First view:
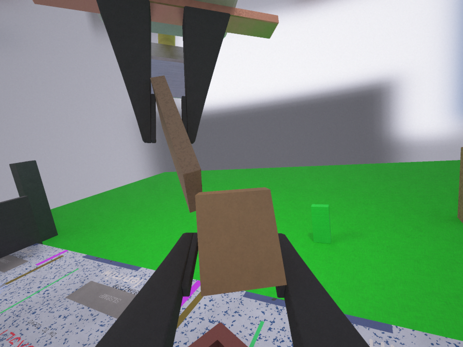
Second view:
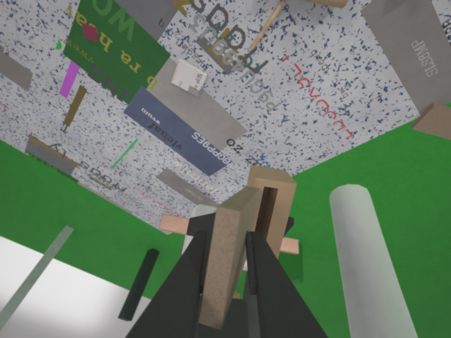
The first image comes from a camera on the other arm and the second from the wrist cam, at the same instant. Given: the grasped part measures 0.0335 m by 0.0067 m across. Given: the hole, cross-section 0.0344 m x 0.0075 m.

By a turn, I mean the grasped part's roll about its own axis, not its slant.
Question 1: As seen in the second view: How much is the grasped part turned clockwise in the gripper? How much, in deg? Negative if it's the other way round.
9
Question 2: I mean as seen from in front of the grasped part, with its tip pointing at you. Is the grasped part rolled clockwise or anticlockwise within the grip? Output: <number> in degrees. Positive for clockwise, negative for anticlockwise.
-9
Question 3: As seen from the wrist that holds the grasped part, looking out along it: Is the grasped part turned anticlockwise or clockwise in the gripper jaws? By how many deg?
clockwise, 9°
